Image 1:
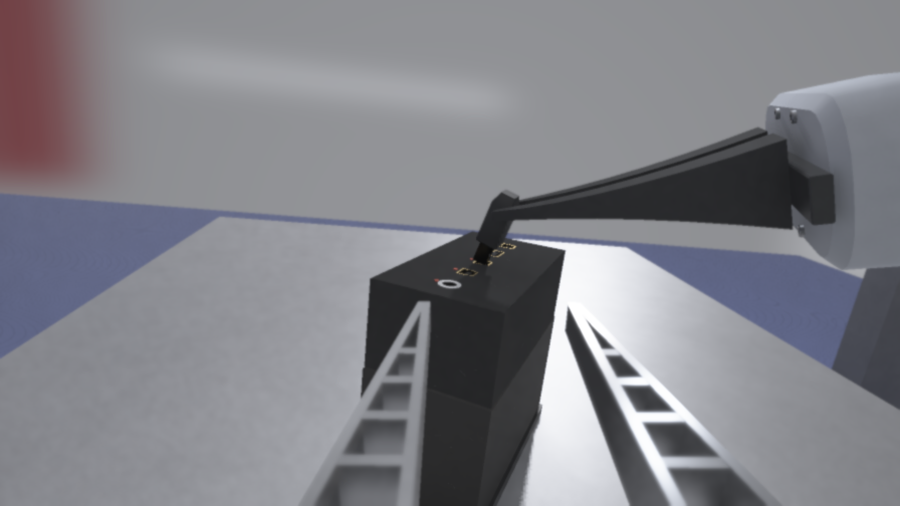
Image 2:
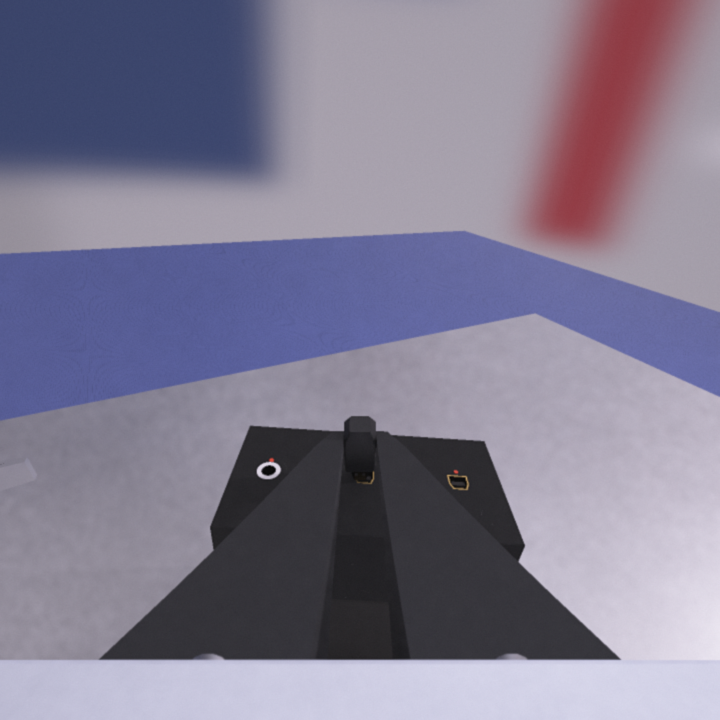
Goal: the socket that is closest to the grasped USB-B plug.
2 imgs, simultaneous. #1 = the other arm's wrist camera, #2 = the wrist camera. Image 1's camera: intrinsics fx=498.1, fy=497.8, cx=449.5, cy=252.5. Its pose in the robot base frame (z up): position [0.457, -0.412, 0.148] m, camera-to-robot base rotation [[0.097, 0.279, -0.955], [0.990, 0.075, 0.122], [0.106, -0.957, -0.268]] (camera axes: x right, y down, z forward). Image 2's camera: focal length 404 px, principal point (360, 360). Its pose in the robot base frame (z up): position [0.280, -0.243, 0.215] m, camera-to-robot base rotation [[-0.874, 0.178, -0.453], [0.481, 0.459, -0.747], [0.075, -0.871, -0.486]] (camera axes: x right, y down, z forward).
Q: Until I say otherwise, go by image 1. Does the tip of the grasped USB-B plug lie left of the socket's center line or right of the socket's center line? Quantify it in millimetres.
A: Left, 1.3 mm
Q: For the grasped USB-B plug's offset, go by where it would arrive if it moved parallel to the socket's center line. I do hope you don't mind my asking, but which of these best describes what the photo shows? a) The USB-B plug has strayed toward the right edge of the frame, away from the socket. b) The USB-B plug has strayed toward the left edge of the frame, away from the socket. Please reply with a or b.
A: b
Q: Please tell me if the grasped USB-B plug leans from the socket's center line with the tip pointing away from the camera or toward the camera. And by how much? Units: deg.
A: Away, 9°
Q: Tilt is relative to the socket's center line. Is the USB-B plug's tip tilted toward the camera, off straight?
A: No.
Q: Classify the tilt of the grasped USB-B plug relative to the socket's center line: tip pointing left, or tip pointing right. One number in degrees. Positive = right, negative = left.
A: -15
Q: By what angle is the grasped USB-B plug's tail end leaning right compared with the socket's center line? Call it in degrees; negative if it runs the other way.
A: 15
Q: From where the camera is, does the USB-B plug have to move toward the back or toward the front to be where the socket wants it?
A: back
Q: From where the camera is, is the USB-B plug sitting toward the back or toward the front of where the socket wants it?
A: front
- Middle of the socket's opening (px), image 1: (483, 262)
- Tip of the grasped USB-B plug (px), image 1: (480, 260)
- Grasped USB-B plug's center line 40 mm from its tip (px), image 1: (509, 194)
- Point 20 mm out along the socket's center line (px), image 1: (487, 226)
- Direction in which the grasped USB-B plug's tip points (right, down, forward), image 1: [-0.34, 0.84, 0.42]
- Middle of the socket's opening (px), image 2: (364, 476)
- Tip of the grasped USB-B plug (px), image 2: (359, 473)
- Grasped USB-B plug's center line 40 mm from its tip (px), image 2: (359, 424)
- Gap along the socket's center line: 1.3 mm
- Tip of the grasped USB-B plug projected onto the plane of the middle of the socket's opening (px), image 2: (359, 475)
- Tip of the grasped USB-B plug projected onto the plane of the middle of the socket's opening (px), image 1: (480, 262)
